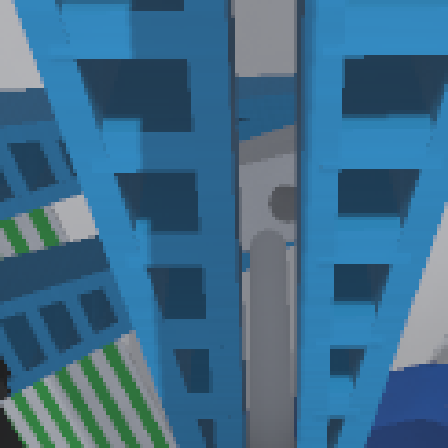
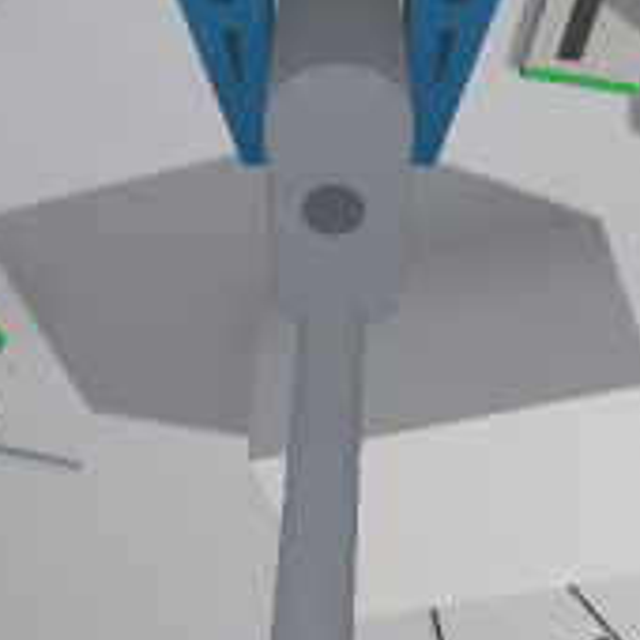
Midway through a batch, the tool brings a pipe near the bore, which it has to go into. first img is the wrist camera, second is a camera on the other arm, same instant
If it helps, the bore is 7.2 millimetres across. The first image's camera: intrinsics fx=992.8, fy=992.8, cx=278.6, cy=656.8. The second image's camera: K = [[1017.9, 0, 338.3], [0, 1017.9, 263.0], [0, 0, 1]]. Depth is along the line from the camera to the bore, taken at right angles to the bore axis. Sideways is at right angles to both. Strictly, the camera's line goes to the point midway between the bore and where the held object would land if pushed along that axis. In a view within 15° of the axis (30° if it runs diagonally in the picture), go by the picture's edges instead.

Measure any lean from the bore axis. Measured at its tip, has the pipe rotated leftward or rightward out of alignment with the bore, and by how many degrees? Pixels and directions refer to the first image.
Leftward, 10°
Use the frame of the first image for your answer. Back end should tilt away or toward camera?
away
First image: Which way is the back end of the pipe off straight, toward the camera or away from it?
Toward the camera, by 5°.
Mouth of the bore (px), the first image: (287, 204)
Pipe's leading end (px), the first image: (268, 247)
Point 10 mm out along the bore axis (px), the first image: (277, 227)
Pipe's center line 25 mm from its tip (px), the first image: (269, 318)
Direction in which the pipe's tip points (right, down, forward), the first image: [-0.01, -0.74, 0.67]
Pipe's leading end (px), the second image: (332, 318)
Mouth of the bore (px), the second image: (333, 210)
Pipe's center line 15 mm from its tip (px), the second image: (323, 454)
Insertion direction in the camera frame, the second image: [0.00, -0.64, 0.76]
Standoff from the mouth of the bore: 17.9 mm
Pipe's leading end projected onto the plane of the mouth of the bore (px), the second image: (333, 209)
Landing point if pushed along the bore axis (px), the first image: (286, 204)
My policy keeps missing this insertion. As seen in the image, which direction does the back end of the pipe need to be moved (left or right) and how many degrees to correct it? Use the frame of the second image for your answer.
Right, 3 degrees
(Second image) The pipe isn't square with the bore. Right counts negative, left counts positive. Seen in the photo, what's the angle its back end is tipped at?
3°
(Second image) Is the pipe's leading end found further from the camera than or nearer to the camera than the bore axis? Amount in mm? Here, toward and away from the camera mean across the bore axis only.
0.1 mm nearer
